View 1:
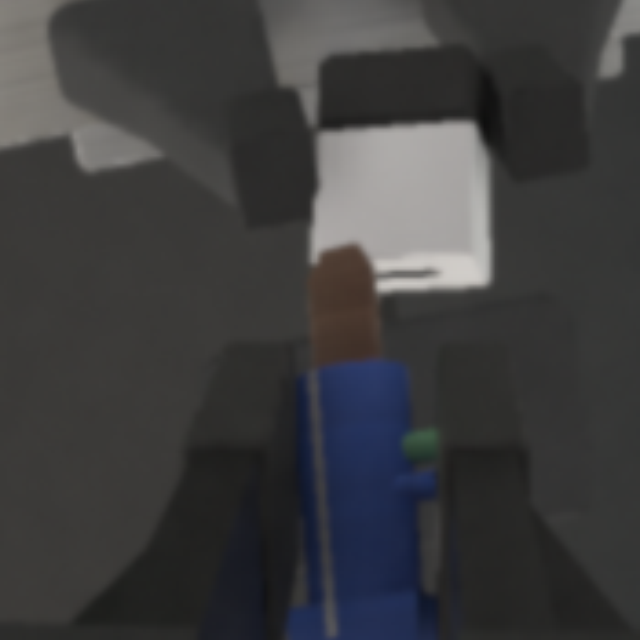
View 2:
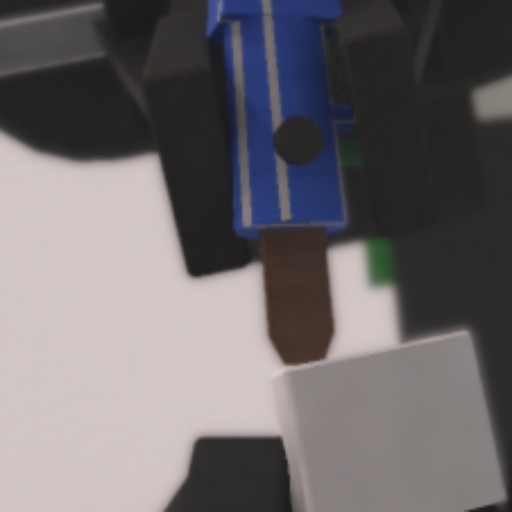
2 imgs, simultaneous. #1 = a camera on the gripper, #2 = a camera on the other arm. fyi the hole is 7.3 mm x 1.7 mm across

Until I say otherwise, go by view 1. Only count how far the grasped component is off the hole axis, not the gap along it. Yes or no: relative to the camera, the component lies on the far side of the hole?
No
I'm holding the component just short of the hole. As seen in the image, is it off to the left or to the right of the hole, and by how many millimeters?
To the left, 6.4 mm
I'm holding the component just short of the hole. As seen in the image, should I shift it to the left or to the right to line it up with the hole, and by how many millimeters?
To the right, 6.4 mm
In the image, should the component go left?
No
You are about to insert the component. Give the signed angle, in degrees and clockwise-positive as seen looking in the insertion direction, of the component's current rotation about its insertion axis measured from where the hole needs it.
-11°
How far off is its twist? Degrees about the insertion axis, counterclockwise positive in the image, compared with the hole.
+11
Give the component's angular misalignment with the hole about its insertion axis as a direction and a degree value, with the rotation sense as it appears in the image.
anticlockwise 11 deg
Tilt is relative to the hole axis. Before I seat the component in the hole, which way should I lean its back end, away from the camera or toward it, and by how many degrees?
Away from the camera, by 5 degrees.
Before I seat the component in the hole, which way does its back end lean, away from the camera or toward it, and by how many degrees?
Toward the camera, by 5 degrees.
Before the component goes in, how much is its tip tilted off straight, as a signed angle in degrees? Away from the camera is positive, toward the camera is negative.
+5°
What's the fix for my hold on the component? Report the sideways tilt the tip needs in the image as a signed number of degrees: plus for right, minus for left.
5°
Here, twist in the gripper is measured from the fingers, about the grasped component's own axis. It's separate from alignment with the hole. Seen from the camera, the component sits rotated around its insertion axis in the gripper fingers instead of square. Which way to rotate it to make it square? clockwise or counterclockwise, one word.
clockwise
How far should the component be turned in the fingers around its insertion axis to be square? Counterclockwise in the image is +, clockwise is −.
-22°
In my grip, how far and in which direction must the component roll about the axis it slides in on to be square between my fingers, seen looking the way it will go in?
22° clockwise
